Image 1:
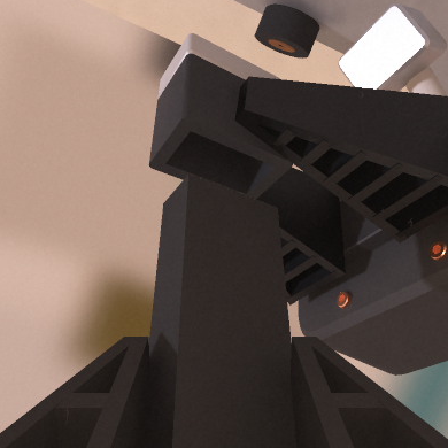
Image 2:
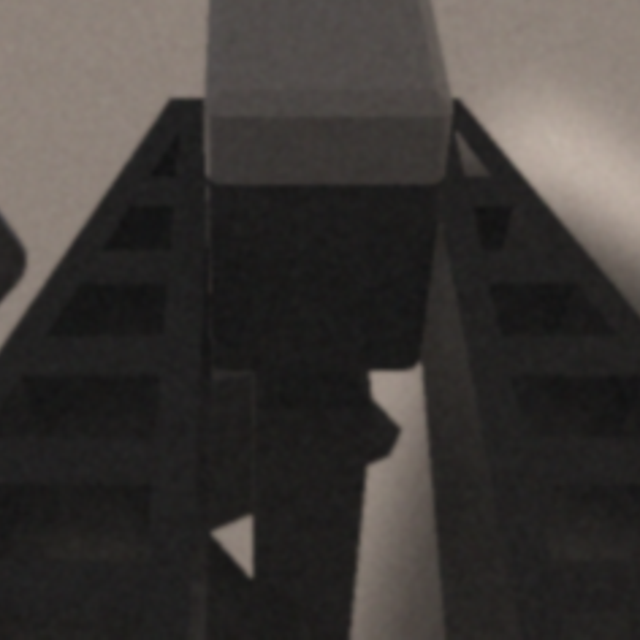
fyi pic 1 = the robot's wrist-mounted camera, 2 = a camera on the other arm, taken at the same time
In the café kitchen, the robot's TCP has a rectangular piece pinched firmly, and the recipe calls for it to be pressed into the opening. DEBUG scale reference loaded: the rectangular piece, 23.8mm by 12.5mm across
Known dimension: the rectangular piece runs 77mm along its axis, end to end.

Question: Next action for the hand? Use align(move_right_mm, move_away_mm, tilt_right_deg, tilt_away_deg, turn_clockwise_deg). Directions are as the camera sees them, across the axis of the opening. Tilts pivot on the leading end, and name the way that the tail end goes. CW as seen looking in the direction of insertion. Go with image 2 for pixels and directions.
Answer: align(-0.3, 0.0, 0, 0, 0)
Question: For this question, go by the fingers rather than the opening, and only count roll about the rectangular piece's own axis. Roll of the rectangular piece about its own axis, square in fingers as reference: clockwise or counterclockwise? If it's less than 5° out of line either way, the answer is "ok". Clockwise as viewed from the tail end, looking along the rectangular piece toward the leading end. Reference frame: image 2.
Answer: clockwise
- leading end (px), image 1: (220, 201)
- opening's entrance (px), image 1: (220, 165)
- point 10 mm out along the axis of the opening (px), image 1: (221, 197)
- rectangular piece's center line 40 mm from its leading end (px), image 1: (220, 381)
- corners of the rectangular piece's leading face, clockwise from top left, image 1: (191, 174), (270, 204), (246, 224), (170, 198)
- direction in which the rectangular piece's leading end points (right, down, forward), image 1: [0.00, -0.77, 0.64]
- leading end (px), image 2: (308, 300)
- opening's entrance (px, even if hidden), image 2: (309, 234)
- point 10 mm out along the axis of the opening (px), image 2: (306, 293)
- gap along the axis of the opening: 11.1 mm
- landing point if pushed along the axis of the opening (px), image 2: (311, 234)
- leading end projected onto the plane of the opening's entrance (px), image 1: (220, 166)
